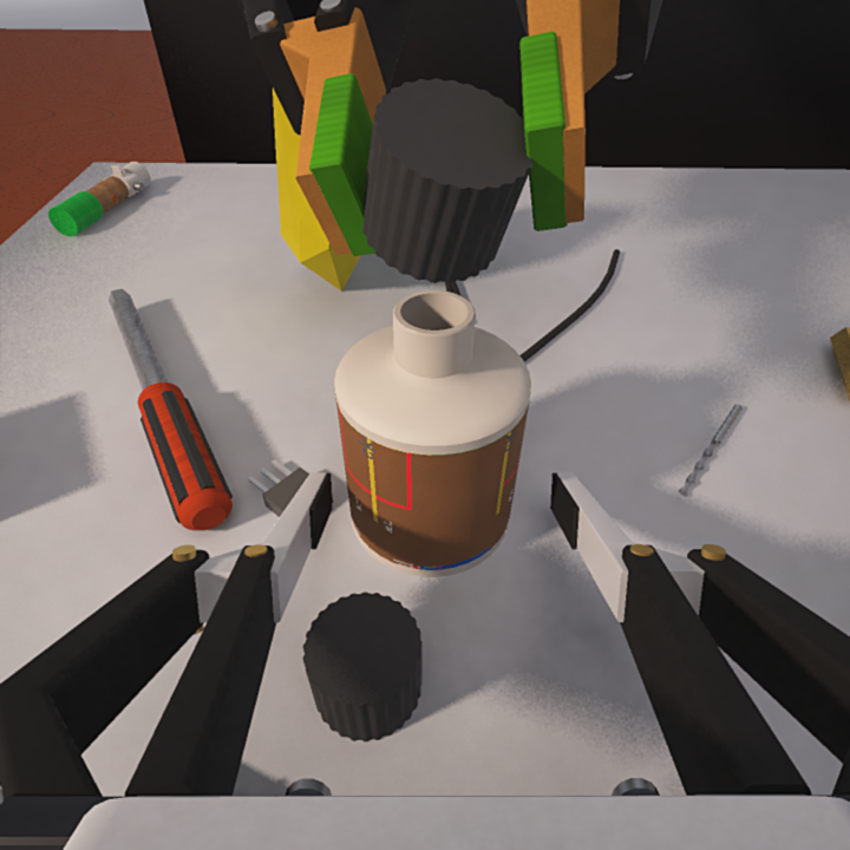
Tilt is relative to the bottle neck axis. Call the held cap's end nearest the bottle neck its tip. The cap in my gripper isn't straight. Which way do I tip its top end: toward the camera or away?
Away from the camera.
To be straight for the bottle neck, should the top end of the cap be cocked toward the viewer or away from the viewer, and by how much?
Away from the viewer, 18°
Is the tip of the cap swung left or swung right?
It's swung left.
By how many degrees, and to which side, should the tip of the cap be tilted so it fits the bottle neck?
11° to the right
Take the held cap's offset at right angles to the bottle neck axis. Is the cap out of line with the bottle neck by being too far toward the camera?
Yes
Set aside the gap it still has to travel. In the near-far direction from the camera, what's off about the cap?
It's too near the camera.
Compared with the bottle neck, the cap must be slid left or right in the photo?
Right
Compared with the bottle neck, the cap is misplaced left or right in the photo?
Left
